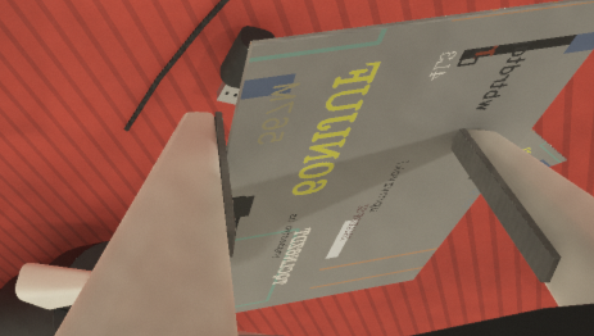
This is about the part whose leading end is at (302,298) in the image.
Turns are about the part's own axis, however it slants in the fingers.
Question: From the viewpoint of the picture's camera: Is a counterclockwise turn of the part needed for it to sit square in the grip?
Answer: No
